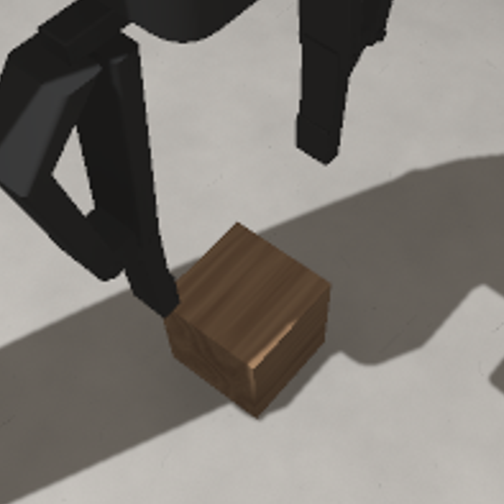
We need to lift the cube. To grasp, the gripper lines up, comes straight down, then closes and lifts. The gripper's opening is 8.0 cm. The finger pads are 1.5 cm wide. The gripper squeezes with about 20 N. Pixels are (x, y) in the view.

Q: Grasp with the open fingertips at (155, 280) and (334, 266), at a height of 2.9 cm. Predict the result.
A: It slips out as the fingers close.
